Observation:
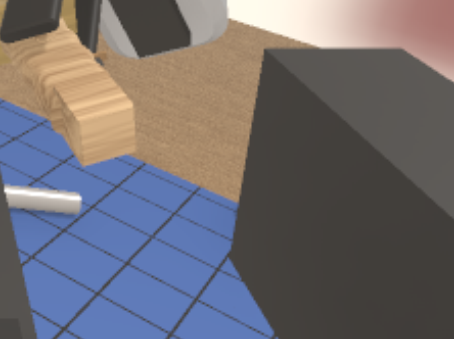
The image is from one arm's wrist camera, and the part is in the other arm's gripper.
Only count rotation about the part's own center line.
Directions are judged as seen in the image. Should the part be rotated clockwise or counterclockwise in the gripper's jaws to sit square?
counterclockwise

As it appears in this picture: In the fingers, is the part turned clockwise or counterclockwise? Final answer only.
clockwise

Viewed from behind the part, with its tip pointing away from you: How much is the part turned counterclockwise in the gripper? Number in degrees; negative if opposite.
20
